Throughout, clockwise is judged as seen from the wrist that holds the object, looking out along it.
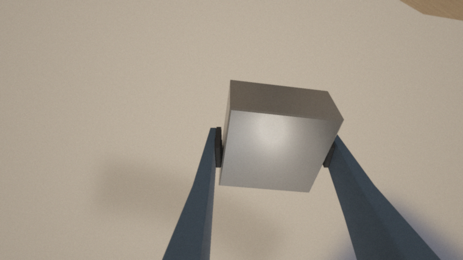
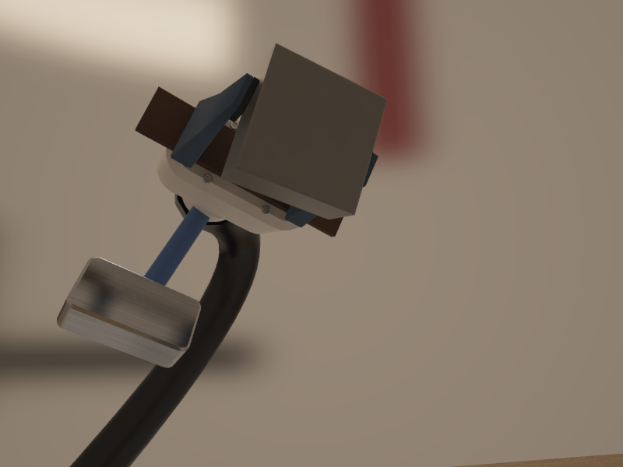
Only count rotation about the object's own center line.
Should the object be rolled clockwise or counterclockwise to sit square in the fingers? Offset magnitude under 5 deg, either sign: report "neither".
counterclockwise

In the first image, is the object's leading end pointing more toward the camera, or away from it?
away

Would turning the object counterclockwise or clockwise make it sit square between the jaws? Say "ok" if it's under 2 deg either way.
counterclockwise
